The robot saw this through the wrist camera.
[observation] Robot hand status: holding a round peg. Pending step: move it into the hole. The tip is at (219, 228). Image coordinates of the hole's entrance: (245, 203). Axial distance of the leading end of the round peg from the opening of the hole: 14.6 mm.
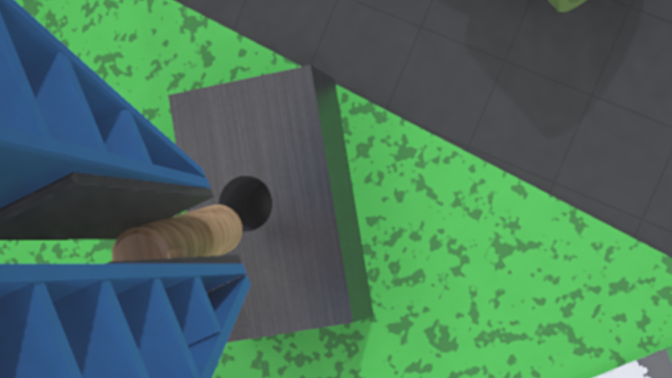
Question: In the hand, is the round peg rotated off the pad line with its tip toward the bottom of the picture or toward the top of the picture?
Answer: up
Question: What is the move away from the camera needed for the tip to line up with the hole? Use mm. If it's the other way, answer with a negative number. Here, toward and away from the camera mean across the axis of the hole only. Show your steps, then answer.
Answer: Tip at (219, 228), hole at (245, 203)
Gap along the axis ≈ 14.6 mm
Pushed straight in, it lands at (251, 229)
Its miss has a component of 7.4 px nearer to the camera
Scale that way ≈ 5.23 px/mm
Offset = 7.4 / 5.23 = 1.4 mm
Answer: 1.4
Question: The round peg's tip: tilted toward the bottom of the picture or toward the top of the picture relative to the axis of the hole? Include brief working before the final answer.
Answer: Tip at (219, 228)
30 mm back along its center line: (146, 255)
If it were straight, that would be at (132, 227)
The difference has a component of 27.4 px toward the bottom of the picture
At about 7.38 px/mm, that's 27.4 / 7.38 = 3.7 mm
Its rear end leans asin(3.7 / 30) = 7° that way, so its tip points toward the top of the picture
Answer: up
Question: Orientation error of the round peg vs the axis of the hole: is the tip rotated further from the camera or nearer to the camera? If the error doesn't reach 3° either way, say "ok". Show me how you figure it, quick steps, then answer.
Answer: Tip at (219, 228)
30 mm back along its center line: (146, 255)
If it were straight, that would be at (132, 227)
The difference has a component of 15.0 px nearer to the camera
At about 6.87 px/mm, that's 15.0 / 6.87 = 2.2 mm
Its rear end leans asin(2.2 / 30) = 4° that way, so its tip points further from the camera
Answer: further
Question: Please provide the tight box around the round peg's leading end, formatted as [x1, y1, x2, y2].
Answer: [200, 209, 238, 248]
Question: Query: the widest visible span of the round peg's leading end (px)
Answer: 40 px
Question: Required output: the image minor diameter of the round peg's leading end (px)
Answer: 37 px
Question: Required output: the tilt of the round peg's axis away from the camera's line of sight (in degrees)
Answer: 20°
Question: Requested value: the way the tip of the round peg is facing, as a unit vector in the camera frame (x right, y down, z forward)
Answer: [0.11, -0.13, 0.99]
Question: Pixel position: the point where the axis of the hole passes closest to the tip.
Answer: (213, 200)
